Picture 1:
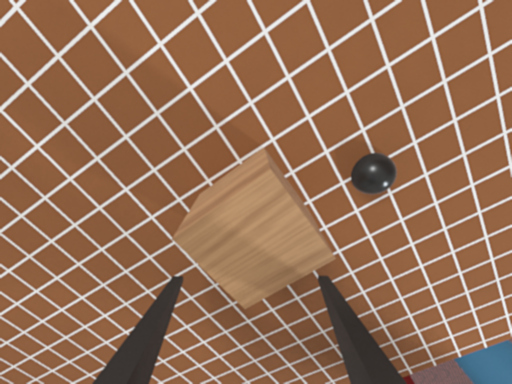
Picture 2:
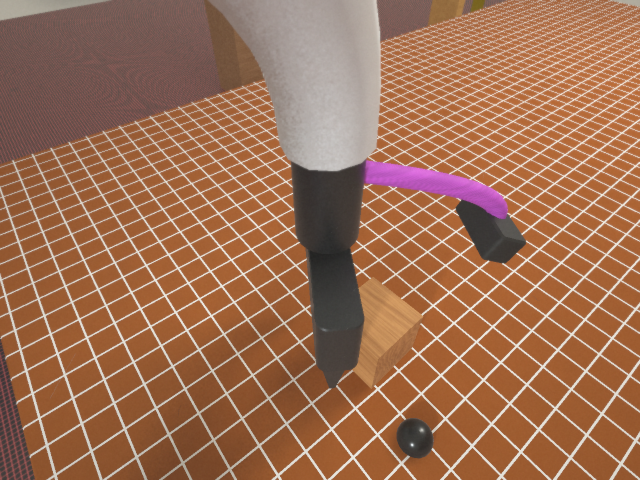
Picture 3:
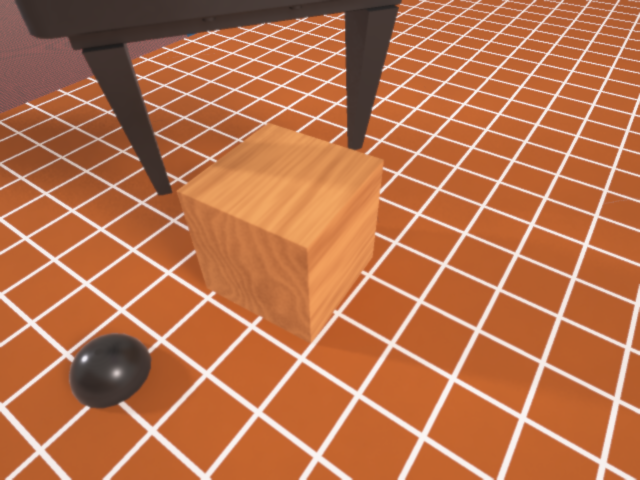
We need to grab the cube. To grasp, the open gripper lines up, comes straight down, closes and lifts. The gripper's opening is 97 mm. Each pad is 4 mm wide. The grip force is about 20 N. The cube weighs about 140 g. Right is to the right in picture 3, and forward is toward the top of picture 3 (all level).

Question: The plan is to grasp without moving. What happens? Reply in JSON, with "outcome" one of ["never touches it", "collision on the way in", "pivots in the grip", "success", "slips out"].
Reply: {"outcome": "slips out"}
